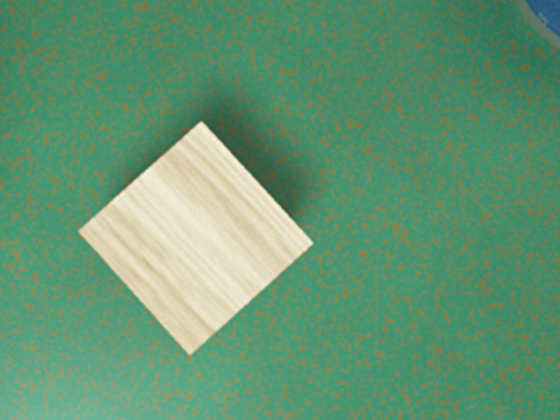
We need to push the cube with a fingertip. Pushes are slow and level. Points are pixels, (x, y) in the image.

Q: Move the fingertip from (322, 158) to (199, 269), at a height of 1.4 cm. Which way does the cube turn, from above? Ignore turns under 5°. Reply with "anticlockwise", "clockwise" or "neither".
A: clockwise
